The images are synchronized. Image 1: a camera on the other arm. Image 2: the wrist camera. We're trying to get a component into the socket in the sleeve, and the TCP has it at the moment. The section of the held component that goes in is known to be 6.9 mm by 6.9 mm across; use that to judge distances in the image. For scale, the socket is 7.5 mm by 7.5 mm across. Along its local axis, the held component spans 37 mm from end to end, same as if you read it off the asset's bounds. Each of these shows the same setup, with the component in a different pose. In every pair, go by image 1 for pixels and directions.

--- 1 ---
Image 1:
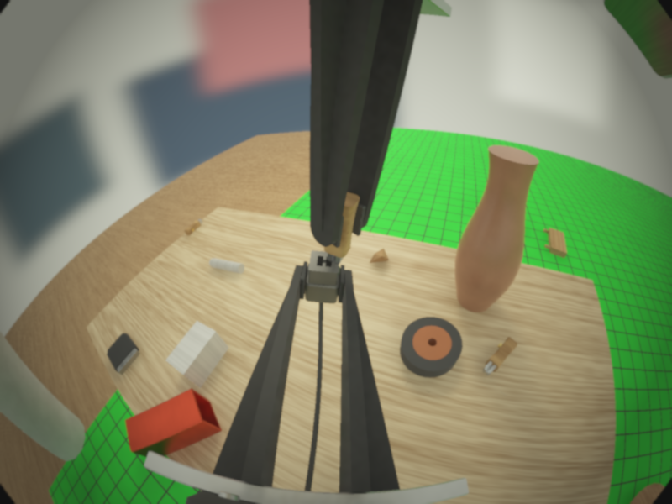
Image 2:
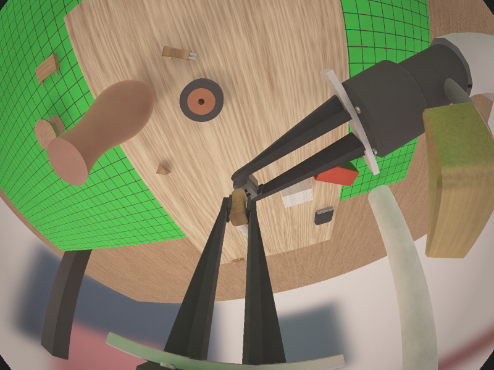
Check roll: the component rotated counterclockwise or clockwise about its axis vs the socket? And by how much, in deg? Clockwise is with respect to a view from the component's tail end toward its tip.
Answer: clockwise, 22°

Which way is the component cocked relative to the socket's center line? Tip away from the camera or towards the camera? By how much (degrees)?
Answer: away, 2°

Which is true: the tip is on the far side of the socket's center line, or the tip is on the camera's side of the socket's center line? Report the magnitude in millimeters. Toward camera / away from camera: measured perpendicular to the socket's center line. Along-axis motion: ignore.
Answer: far side, 1.7 mm

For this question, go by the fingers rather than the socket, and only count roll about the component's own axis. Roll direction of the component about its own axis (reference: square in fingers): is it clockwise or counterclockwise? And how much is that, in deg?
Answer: counterclockwise, 23°

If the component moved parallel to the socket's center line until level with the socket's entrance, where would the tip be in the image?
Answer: [335, 260]

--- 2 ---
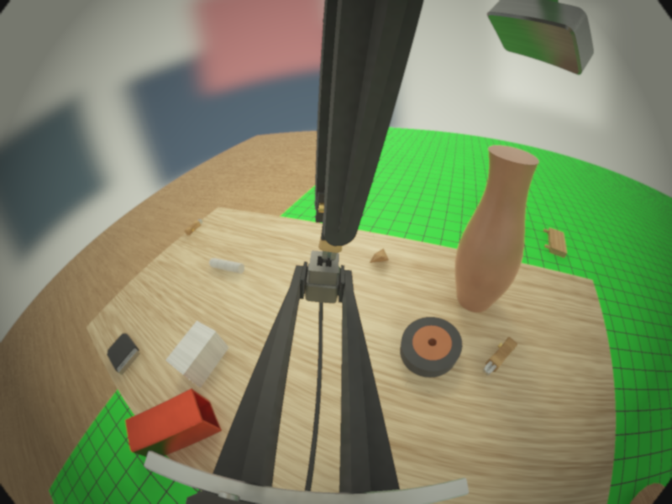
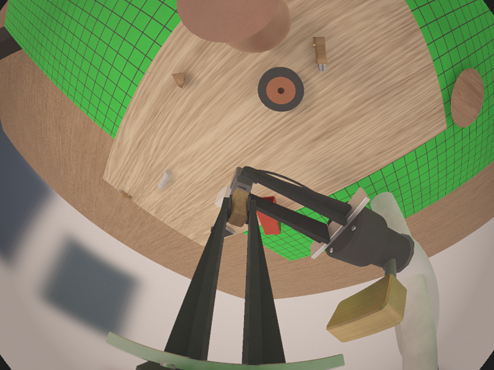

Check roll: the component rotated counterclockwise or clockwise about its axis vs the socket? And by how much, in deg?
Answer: clockwise, 2°

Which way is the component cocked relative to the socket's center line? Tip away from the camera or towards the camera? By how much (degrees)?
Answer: 0°

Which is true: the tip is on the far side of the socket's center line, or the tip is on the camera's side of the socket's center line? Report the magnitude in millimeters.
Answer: far side, 1.0 mm

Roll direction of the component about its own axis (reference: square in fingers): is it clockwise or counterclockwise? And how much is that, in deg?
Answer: clockwise, 18°

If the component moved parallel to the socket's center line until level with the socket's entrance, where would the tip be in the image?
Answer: [328, 260]

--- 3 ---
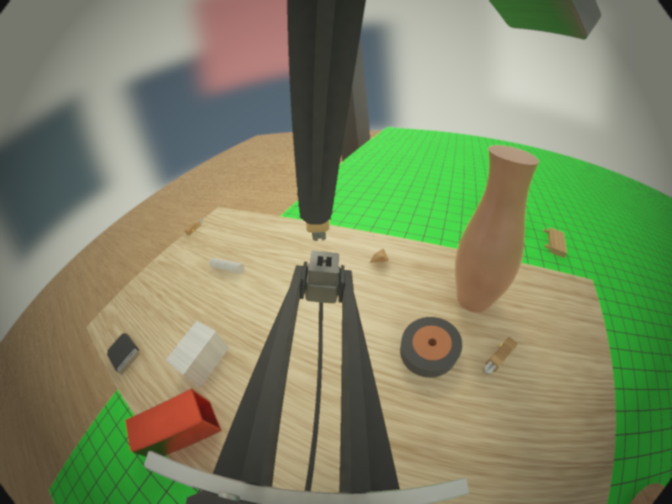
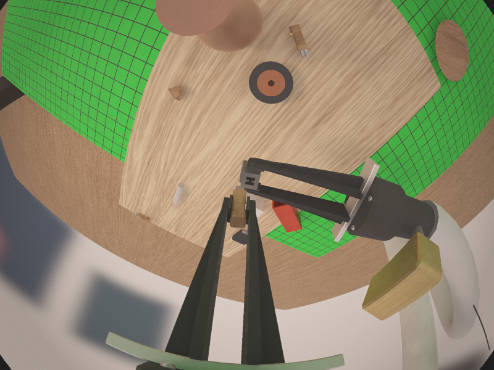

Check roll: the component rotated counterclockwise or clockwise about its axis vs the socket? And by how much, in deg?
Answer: counterclockwise, 5°

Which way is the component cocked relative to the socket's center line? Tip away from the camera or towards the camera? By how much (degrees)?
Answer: away, 2°

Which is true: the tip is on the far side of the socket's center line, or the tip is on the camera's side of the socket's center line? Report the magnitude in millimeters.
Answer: far side, 8.2 mm

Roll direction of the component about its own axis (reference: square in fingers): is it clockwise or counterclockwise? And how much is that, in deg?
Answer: 0°

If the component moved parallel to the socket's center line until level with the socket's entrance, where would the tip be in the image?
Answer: [318, 250]

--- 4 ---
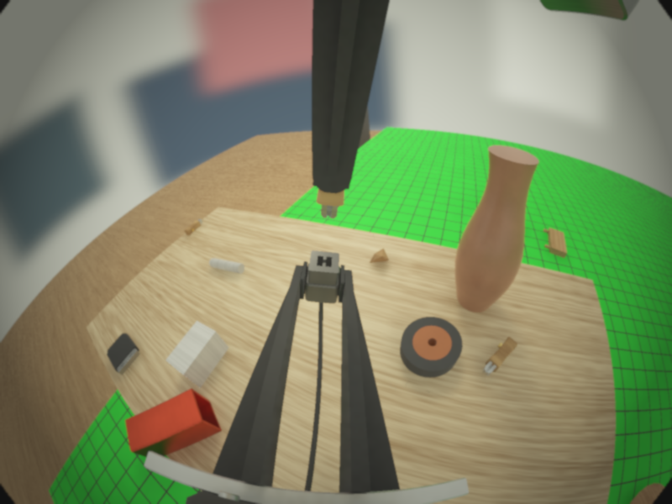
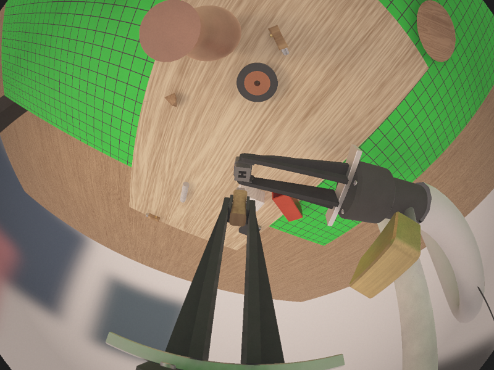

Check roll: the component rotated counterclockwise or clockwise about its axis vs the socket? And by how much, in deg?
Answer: 0°

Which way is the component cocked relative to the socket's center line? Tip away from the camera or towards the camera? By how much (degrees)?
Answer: 0°

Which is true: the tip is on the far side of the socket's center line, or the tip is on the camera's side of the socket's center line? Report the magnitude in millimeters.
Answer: 0.0 mm

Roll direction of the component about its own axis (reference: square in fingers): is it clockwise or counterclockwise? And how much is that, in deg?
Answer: 0°

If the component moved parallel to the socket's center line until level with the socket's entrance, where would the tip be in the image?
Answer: [324, 261]

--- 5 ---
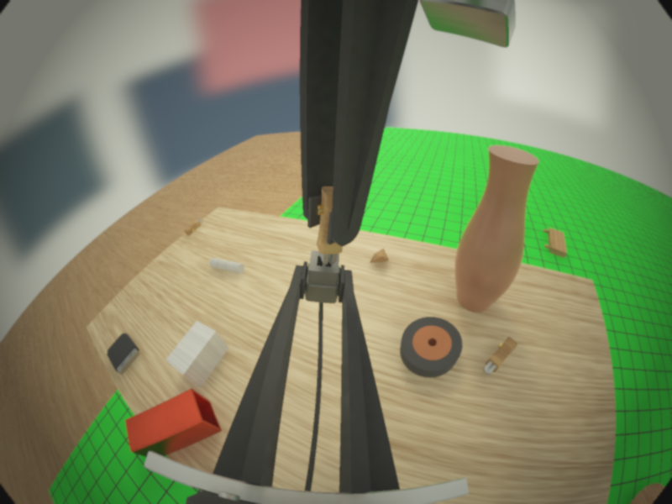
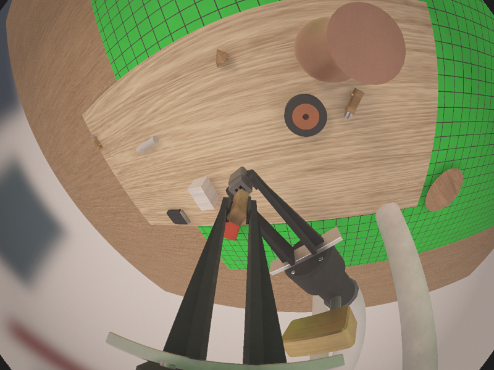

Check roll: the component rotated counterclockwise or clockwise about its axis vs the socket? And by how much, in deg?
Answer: counterclockwise, 17°

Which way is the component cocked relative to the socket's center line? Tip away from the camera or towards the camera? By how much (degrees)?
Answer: towards, 8°

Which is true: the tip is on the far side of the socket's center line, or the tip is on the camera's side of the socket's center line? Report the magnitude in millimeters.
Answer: camera's side, 1.9 mm

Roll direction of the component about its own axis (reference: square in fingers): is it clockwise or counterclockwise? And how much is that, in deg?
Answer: clockwise, 26°

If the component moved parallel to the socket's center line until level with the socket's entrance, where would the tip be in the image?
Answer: [327, 264]
